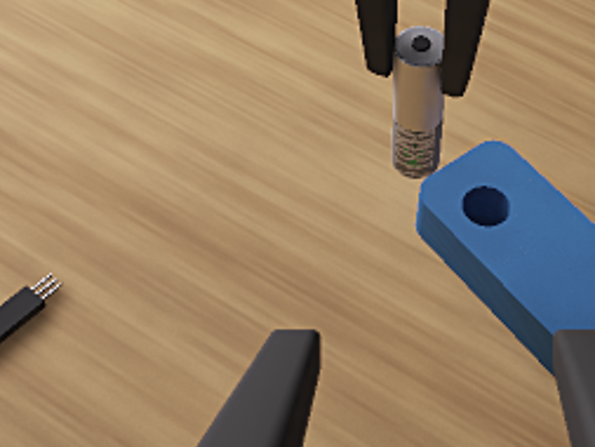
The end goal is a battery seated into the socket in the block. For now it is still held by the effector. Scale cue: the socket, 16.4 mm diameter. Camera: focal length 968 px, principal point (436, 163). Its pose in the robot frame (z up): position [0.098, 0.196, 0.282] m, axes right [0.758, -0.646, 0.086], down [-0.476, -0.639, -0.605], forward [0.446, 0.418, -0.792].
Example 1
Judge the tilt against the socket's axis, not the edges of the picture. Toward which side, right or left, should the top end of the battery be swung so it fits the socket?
right
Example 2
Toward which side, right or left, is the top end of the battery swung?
left
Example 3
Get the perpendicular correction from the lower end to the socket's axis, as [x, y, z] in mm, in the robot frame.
[25.0, -10.3, 0.0]
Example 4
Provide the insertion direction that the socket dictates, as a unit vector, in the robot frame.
[0.00, 0.00, -1.00]
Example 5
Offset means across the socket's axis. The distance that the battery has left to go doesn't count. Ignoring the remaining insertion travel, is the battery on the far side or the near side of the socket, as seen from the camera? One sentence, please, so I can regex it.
It is on the near side.
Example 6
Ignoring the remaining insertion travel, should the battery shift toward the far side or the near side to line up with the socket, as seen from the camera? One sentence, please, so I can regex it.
It should shift toward the far side.
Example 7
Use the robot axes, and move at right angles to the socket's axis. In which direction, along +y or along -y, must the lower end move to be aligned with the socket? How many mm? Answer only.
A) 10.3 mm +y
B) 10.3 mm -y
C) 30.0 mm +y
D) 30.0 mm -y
B
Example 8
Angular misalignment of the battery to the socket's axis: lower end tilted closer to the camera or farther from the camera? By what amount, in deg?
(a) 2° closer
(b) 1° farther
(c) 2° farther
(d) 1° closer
c
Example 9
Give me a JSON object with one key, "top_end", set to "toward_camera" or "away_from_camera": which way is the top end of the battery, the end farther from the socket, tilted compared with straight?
{"top_end": "toward_camera"}
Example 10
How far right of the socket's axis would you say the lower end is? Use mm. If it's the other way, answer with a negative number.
-24.3
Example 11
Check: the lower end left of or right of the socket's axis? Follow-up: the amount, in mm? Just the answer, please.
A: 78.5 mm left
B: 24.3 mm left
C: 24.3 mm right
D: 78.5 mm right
B
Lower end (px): (415, 159)
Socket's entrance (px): (486, 206)
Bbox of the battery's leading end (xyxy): [391, 140, 439, 179]
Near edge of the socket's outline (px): (483, 226)
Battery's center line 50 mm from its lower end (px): (421, 45)
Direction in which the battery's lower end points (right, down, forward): [-0.05, 0.58, 0.81]
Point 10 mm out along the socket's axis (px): (490, 188)
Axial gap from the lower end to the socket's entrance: 34.1 mm
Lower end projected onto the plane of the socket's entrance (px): (408, 223)
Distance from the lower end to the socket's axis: 27.1 mm
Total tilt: 3°
